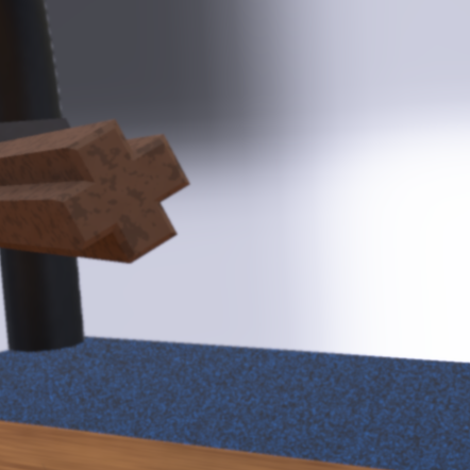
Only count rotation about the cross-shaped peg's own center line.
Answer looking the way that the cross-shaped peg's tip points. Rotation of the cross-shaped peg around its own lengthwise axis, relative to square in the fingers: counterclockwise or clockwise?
clockwise

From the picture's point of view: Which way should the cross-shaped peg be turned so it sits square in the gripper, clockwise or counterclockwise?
clockwise

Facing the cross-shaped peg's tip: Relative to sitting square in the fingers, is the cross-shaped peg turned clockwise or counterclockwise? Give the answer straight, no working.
counterclockwise
